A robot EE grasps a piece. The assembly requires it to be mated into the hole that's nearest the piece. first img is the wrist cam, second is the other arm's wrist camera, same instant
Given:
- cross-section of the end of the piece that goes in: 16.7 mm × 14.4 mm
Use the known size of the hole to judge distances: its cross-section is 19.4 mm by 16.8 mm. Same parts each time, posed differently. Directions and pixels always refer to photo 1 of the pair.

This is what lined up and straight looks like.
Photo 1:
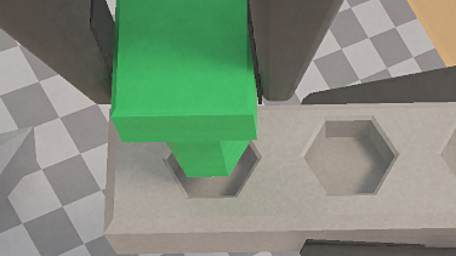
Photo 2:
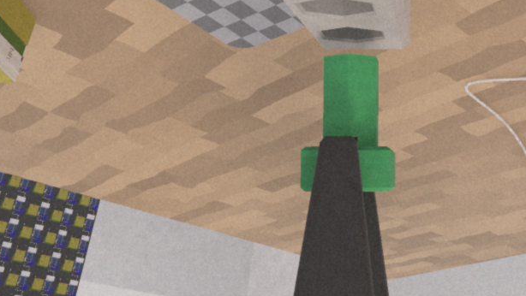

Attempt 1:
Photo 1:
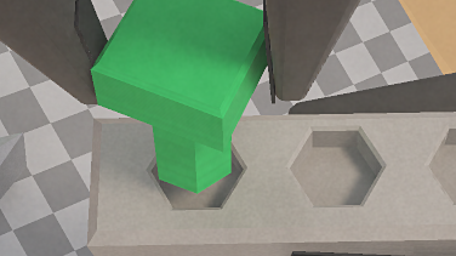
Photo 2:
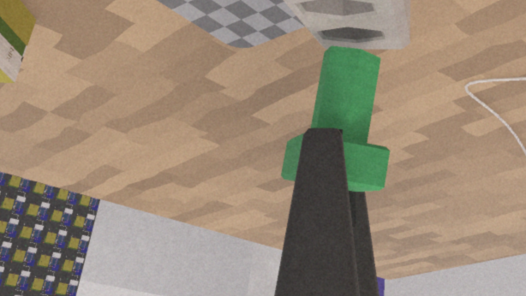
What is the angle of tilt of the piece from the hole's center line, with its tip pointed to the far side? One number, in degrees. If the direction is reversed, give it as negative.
-6
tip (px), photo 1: [192, 158]

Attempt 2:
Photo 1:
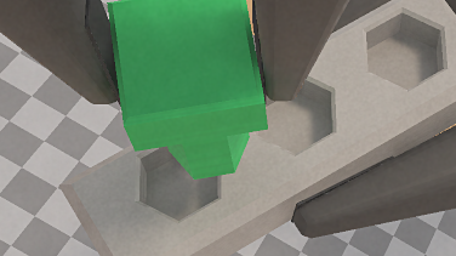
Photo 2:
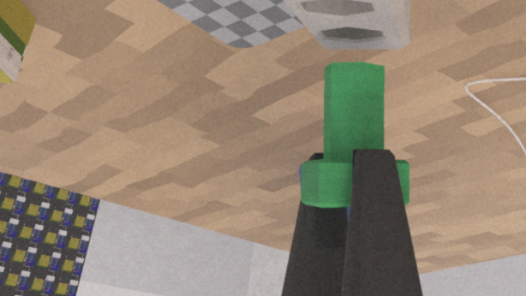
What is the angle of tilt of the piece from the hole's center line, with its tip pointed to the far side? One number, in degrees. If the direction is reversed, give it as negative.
0
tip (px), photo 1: [209, 143]

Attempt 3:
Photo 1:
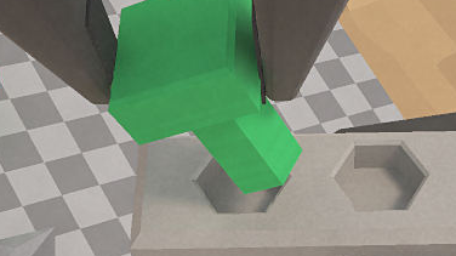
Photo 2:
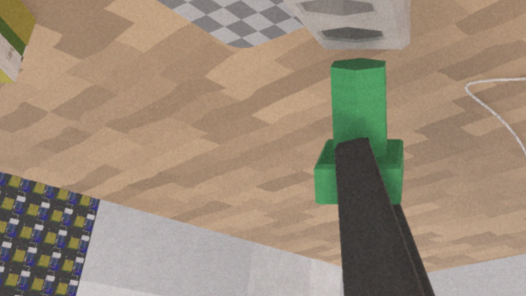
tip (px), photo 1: [264, 160]
